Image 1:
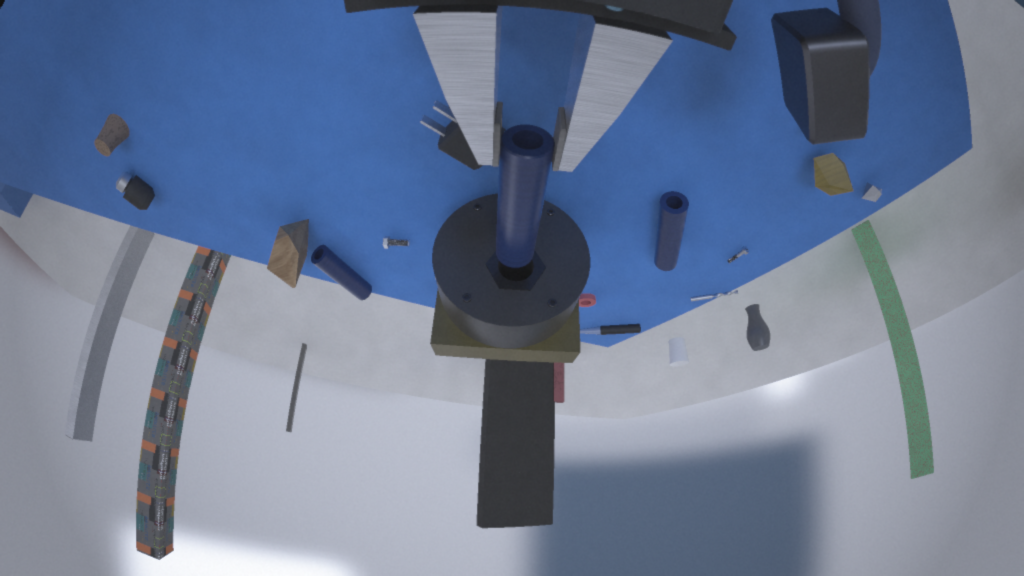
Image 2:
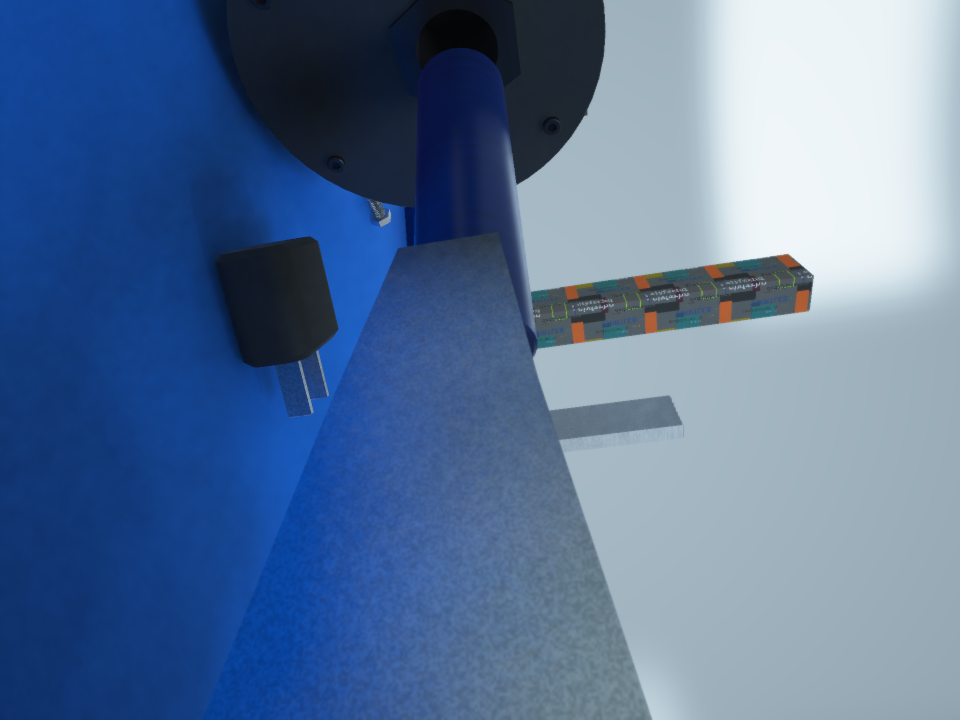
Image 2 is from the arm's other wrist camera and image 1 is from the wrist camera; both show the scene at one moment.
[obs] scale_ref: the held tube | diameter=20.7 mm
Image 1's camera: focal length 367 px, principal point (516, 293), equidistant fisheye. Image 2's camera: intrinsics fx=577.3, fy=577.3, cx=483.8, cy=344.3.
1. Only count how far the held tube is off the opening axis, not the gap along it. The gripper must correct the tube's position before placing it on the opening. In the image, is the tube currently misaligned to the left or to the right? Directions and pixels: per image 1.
To the left
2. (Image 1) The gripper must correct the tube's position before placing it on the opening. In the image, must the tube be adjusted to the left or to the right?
To the right
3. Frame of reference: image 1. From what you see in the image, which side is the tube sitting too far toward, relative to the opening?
The left
